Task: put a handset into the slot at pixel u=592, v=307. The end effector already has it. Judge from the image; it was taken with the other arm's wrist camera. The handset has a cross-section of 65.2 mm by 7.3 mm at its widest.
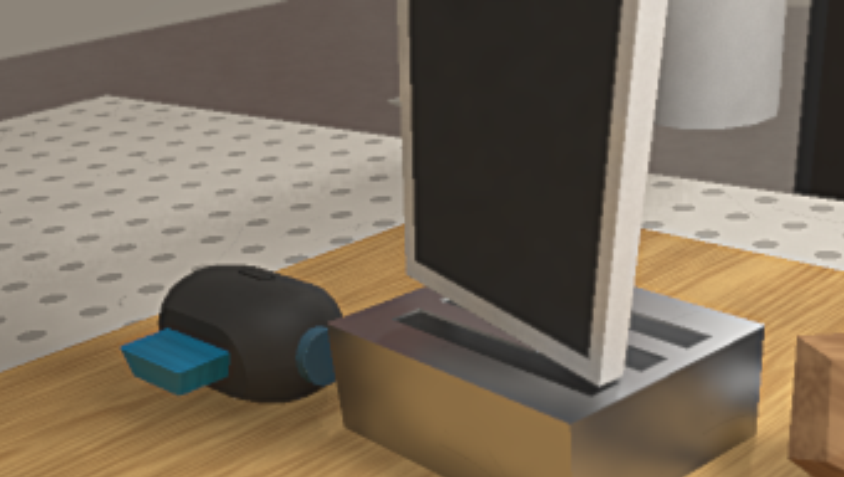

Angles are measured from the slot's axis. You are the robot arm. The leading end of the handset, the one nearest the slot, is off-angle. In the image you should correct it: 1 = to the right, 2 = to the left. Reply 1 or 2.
1
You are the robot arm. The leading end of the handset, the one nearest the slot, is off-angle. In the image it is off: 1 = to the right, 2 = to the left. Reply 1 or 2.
2
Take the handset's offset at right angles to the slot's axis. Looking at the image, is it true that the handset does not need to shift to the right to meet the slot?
No
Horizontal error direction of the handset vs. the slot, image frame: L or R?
L
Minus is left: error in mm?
-20.0 mm
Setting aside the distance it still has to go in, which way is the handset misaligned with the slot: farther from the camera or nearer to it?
Nearer
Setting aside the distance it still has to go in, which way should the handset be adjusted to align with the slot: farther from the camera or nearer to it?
Farther
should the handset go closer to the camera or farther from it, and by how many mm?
farther from the camera, 19.3 mm
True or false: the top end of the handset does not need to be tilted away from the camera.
False
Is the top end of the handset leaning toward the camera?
Yes
